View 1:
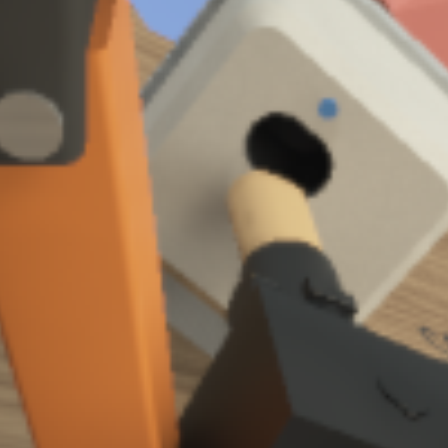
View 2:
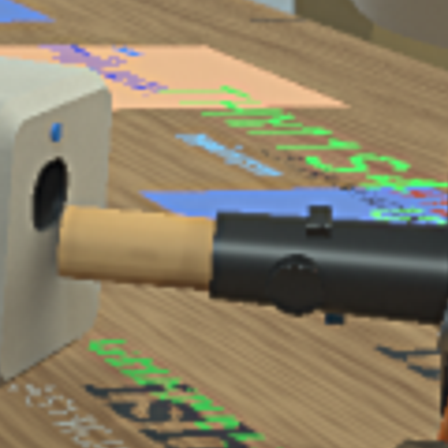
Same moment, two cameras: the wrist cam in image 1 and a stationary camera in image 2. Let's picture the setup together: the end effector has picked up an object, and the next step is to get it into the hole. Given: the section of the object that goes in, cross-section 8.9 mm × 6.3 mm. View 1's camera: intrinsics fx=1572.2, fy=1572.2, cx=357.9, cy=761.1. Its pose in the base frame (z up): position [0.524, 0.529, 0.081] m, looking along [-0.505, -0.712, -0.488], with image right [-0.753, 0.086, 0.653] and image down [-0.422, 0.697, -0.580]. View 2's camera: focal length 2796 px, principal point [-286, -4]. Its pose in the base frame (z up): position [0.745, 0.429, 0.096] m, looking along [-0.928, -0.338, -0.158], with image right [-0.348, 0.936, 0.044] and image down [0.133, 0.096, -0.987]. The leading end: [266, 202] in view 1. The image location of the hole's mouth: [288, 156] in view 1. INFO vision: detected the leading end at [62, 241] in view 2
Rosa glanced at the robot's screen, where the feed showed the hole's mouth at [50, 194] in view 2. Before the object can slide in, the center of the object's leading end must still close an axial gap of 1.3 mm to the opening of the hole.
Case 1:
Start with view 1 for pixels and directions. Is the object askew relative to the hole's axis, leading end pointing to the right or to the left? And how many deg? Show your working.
Leading end at [266, 202]
30 mm back along its center line: [314, 366]
If it were straight, that would be at [243, 318]
The difference has a component of 78.5 px to the right
At about 10.92 px/mm, that's 78.5 / 10.92 = 7.2 mm
Its rear end leans asin(7.2 / 30) = 14° that way, so its leading end points to the left
Final answer: left, 14°
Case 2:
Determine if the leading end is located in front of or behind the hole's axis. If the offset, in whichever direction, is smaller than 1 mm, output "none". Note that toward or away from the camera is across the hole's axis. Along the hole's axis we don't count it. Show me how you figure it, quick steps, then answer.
View 1: leading end at [266, 202], hole at [288, 156]
View 2: leading end at [62, 241], hole at [50, 194]
Let g be the gap along the axis, d the offset away from view 1's camera, and s the offset to the right in view 1
s ≈ -1.4 mm
In view 1 it looks 4.9 mm out along the axis: 0.31 g + 0.95 d + 0.01 s = 4.9
In view 2 it looks 1.9 mm out along the axis: 0.94 g + 0.24 d + 0.26 s = 1.9
Solving: g = 1.2 mm, d = 4.8 mm
Final answer: behind
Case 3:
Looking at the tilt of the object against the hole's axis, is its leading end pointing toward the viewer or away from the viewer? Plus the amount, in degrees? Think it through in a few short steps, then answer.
Leading end at [266, 202]
30 mm back along its center line: [314, 366]
If it were straight, that would be at [243, 318]
The difference has a component of 36.5 px away from the viewer
At about 10.21 px/mm, that's 36.5 / 10.21 = 3.6 mm
Its rear end leans asin(3.6 / 30) = 7° that way, so its leading end points toward the viewer
Final answer: toward, 7°
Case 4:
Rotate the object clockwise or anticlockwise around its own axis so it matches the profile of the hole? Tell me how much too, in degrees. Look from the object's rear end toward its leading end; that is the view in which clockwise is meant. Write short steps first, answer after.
Across its leading end, its midline runs from [231, 186] to [300, 218]
Matched to the hole, that would run from [235, 180] to [296, 223]
So it's rolled about 10° anticlockwise
Final answer: clockwise, 10°
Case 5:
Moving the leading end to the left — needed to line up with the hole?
no
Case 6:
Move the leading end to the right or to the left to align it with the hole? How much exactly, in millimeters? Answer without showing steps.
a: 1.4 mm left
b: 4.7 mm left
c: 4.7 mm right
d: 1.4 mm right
d
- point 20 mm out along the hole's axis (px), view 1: [276, 226]
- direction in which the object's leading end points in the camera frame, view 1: [-0.19, -0.74, 0.65]
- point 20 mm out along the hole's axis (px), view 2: [240, 224]
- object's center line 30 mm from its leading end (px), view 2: [365, 268]
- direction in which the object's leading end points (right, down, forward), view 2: [-0.97, -0.07, 0.22]
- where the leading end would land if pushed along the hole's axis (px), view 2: [51, 239]
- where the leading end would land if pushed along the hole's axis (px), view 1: [267, 198]
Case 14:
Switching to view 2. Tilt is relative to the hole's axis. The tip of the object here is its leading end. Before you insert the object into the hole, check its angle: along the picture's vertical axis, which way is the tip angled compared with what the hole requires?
Down
